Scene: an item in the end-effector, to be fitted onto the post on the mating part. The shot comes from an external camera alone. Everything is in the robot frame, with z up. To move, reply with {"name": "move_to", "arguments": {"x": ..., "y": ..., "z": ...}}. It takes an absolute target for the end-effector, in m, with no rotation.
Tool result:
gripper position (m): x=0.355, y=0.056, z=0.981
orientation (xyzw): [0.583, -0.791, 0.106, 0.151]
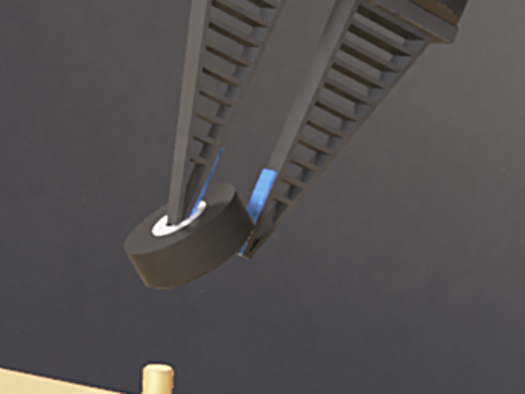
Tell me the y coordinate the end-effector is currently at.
0.056 m

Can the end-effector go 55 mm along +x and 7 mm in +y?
{"name": "move_to", "arguments": {"x": 0.410, "y": 0.063, "z": 0.981}}
